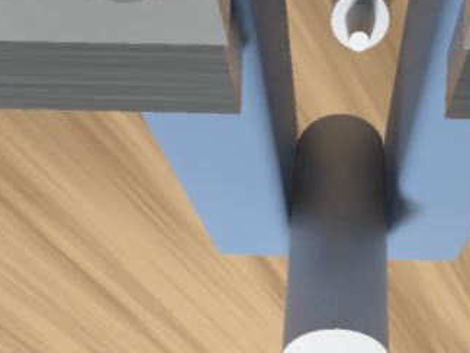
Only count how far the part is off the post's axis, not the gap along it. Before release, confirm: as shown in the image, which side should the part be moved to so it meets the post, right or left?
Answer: Right
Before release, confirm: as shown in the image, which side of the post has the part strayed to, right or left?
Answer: Left
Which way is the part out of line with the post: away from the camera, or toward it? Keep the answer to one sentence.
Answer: It is out of line away from the camera.
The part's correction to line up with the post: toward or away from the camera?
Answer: Toward
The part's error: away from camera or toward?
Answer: Away from the camera.
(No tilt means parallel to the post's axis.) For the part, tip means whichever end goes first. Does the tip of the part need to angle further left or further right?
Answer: Further right
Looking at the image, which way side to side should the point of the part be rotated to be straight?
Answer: Right
